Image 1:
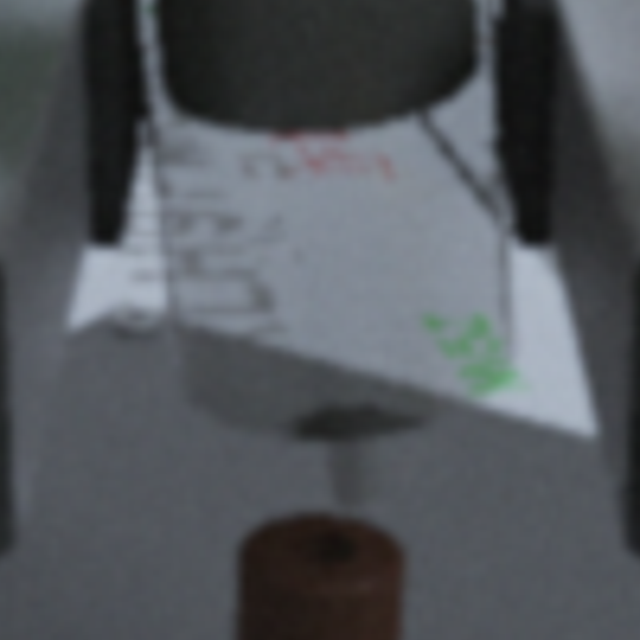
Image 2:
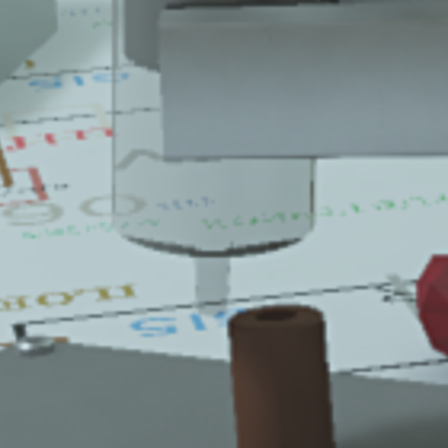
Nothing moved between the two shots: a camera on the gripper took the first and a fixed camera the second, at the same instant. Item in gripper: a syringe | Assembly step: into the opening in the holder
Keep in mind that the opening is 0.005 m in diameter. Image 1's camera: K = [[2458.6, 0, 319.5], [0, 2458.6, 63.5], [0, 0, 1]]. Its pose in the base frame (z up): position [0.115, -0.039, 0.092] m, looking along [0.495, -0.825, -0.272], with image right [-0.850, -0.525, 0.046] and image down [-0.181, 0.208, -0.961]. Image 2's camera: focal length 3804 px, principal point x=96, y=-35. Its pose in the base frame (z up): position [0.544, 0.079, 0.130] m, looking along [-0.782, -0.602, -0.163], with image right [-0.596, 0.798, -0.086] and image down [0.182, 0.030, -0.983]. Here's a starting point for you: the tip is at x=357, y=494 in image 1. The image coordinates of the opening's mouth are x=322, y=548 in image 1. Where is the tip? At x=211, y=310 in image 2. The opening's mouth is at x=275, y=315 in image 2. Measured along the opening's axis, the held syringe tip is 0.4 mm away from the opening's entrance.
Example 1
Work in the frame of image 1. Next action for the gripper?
Swing the syringe's rear end 7.0° right and 6.0° away from the camera, pivoting on its tip. Shift the syringe 2.2 mm left and 7.7 mm toward the camera. Then guide it straight in.
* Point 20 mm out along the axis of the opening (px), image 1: x=336, y=272
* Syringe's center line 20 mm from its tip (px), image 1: x=335, y=241
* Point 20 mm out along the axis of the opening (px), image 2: x=262, y=150
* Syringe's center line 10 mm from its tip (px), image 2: x=212, y=231
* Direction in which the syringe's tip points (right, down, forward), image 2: [0.00, 0.96, 0.29]
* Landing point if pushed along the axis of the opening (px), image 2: x=212, y=314
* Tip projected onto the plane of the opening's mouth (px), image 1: x=357, y=500
